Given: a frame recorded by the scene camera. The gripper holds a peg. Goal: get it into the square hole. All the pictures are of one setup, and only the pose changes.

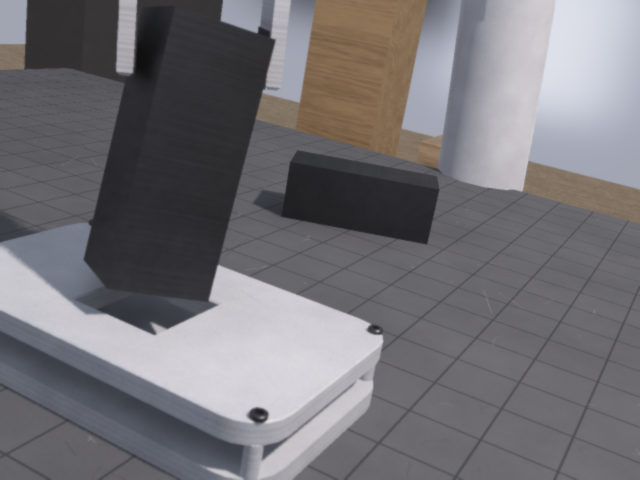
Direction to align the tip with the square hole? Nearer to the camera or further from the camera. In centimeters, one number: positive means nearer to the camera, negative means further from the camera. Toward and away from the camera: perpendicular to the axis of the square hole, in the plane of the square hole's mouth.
+0.2
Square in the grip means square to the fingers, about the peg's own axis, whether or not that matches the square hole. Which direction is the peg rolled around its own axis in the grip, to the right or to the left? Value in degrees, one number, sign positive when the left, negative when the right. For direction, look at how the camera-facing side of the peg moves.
-14
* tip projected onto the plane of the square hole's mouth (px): (142, 297)
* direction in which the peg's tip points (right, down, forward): [-0.26, 0.96, 0.13]
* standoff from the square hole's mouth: 0.6 cm

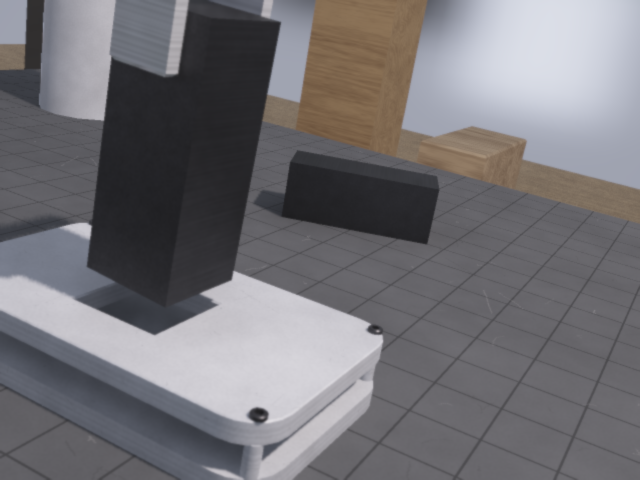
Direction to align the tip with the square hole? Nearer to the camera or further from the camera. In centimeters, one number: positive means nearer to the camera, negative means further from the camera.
-0.1
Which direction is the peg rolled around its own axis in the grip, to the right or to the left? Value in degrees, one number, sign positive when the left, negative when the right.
0
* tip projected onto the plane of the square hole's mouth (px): (158, 302)
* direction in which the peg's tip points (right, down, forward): [-0.21, 0.91, 0.35]
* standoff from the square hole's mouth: 1.0 cm

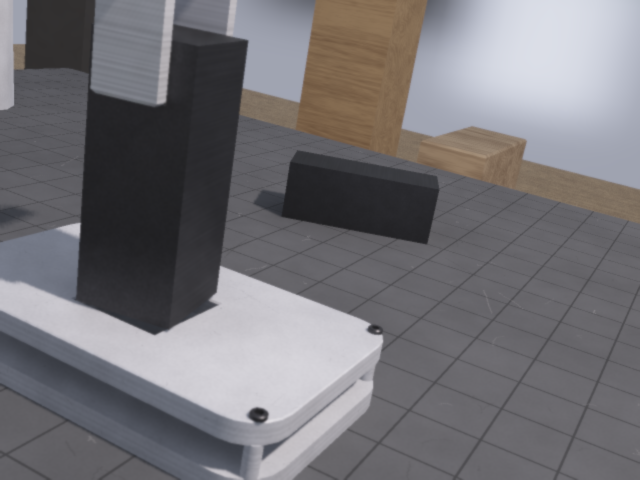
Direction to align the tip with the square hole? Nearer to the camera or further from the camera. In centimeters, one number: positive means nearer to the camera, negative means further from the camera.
0.0
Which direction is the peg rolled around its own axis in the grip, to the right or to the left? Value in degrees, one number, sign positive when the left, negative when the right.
0
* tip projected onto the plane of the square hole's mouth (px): (148, 300)
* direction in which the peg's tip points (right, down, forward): [-0.16, 0.93, 0.34]
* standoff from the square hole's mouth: 0.2 cm

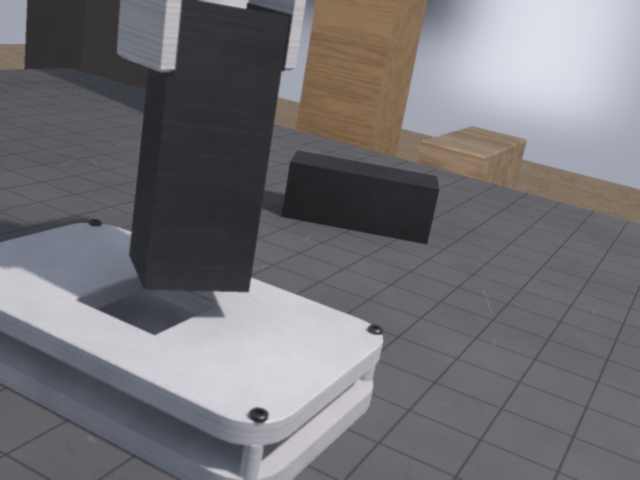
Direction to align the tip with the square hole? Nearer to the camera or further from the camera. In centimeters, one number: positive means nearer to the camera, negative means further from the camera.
+0.1
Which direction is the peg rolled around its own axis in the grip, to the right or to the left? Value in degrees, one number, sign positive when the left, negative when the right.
+28
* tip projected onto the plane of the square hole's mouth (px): (183, 303)
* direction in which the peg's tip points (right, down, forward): [-0.16, 0.95, 0.25]
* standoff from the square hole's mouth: 1.1 cm

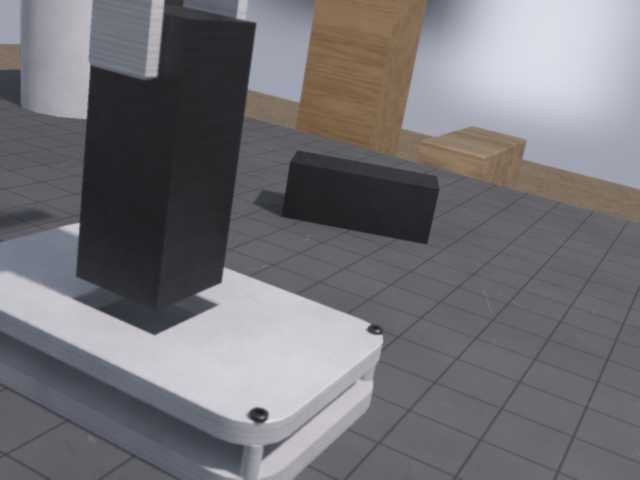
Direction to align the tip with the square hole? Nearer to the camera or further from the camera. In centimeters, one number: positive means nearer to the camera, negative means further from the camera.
0.0
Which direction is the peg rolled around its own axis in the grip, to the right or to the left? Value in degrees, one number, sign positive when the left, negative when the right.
0
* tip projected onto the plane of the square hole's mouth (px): (148, 301)
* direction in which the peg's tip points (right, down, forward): [-0.16, 0.93, 0.32]
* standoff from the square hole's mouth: 0.7 cm

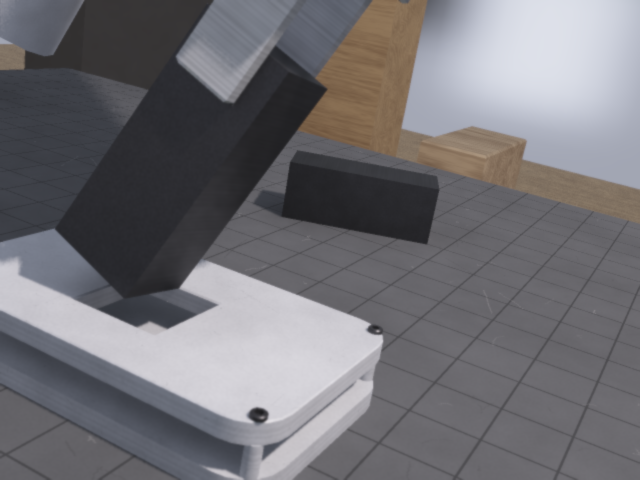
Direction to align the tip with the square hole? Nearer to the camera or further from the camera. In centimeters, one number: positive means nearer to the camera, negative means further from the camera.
+0.8
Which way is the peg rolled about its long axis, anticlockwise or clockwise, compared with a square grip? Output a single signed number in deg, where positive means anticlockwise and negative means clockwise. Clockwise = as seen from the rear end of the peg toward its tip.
0
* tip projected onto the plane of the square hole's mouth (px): (117, 289)
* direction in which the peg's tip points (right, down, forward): [-0.60, 0.76, 0.25]
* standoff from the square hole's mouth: 1.0 cm

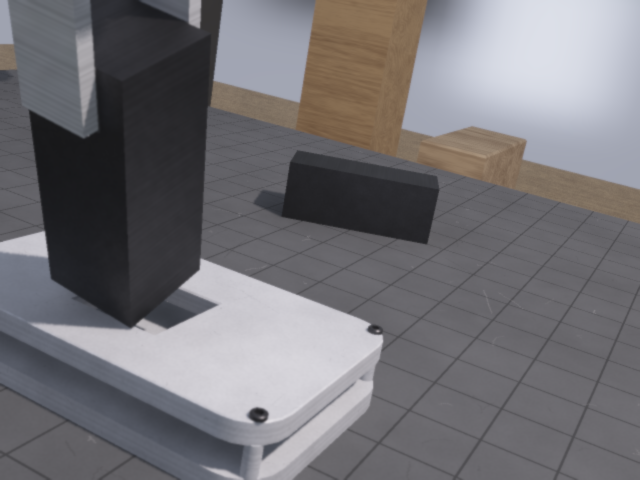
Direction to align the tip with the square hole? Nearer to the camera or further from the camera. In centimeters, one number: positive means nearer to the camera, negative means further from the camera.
0.0
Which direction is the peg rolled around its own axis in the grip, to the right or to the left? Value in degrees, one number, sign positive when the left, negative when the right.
0
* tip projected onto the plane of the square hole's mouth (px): (124, 299)
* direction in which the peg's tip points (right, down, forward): [-0.14, 0.74, 0.66]
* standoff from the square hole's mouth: 0.9 cm

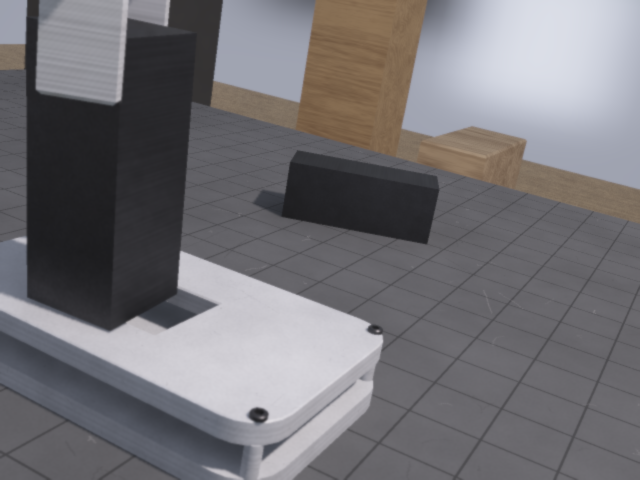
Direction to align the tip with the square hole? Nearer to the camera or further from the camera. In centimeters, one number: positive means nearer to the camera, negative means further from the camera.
-0.2
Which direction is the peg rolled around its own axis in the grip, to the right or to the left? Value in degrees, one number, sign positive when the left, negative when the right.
+24
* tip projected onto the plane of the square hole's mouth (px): (104, 300)
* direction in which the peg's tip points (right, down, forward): [-0.14, 0.92, 0.37]
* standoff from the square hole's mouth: 0.2 cm
